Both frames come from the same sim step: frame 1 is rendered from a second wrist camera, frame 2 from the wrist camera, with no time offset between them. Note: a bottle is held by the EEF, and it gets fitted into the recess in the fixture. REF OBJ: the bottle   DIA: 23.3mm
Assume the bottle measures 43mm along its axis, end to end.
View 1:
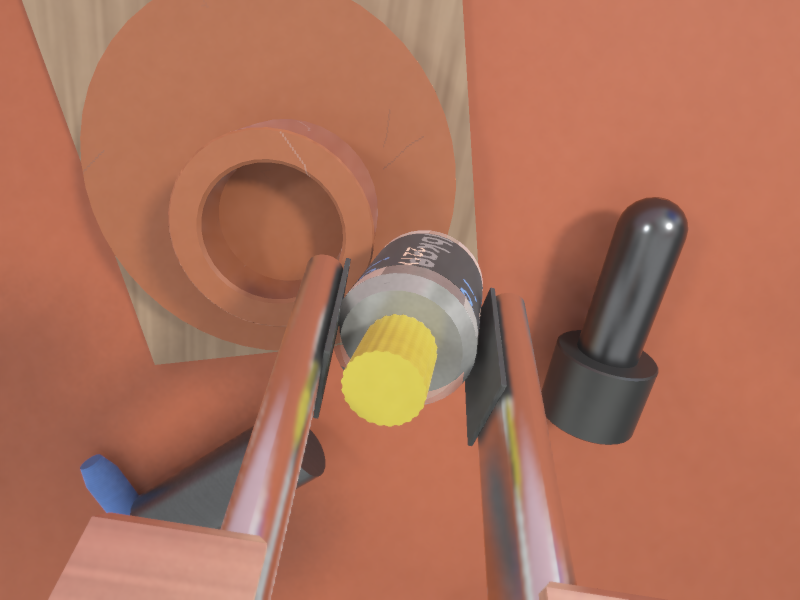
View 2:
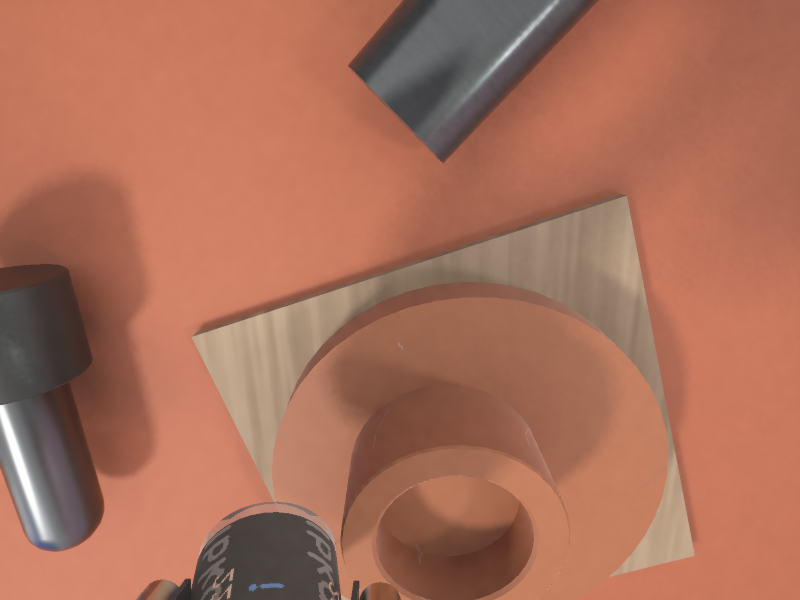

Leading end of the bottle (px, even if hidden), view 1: [427, 282]
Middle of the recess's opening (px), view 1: [271, 235]
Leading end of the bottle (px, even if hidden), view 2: [269, 548]
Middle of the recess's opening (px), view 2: [455, 545]
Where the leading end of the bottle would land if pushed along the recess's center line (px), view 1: [426, 276]

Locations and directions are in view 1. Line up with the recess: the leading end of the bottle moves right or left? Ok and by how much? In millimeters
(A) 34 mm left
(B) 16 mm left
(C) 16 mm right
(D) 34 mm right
A

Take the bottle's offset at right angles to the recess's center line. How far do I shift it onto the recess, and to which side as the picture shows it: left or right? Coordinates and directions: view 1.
34 mm to the left
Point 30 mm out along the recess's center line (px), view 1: [227, 290]
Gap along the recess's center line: 3 mm

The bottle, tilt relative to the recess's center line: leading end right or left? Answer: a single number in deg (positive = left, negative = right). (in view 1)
-11

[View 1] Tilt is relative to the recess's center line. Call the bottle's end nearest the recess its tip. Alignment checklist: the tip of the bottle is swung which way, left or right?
right
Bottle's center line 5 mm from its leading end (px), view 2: [268, 571]
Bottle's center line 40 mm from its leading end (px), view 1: [387, 379]
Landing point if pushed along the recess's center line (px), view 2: [273, 534]
